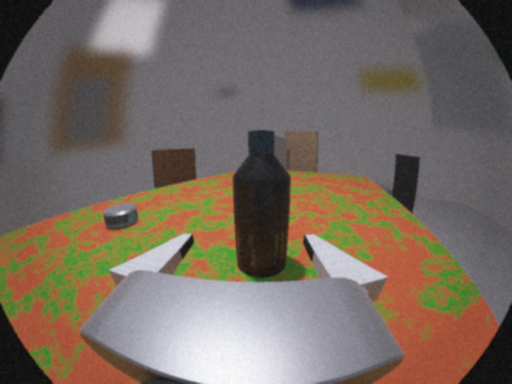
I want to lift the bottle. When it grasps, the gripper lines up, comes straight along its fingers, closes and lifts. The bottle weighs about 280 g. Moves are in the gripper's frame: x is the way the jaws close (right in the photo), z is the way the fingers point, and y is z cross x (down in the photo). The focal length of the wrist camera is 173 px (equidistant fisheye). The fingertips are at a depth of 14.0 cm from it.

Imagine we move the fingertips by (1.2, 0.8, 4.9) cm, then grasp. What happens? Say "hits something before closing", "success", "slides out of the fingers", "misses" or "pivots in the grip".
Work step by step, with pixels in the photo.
Open fingertips: (219, 225) and (302, 224)
Their height above the table: 5.7 cm
Way in: clear.
The fingers overlap it by 2.3 cm from their tips.
Width at the pads: 5.9 cm
Once gripped, the pads press on it about 20° from head-on.
Weight: about 280 g
Center of mass: (261, 215)
The pads can hold that.
Answer: success
